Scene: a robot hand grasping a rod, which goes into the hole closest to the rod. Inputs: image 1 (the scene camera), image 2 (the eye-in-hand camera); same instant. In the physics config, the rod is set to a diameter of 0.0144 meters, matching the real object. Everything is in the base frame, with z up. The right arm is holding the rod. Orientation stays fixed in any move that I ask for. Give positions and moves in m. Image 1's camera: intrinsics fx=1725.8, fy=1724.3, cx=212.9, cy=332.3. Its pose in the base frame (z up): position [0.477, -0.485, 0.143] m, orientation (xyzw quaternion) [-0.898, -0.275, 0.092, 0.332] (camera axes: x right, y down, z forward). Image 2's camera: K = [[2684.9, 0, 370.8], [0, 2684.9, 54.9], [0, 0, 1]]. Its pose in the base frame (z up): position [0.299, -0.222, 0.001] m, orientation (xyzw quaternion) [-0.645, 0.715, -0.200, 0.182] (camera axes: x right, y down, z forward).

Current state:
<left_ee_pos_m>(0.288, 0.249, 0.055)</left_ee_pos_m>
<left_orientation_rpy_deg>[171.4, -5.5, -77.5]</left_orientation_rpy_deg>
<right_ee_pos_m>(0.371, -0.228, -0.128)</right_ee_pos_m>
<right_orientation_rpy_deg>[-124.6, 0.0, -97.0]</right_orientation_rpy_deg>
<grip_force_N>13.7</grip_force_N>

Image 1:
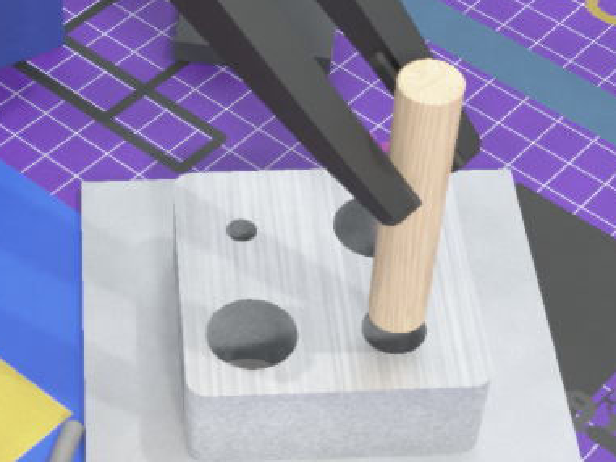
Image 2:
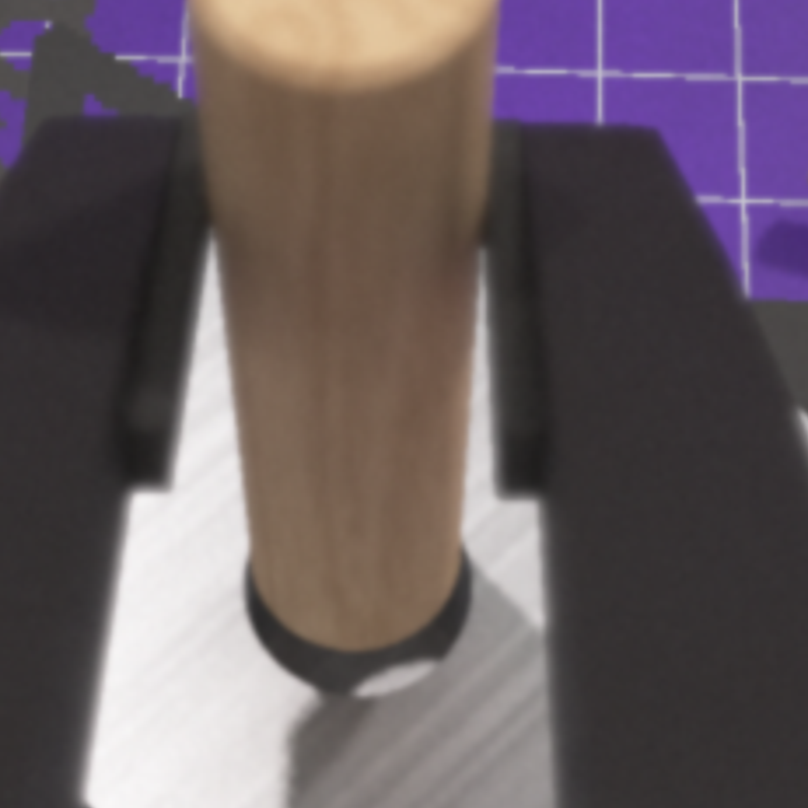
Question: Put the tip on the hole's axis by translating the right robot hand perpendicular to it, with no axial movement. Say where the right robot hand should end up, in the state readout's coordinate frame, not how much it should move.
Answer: (0.371, -0.228, -0.128)
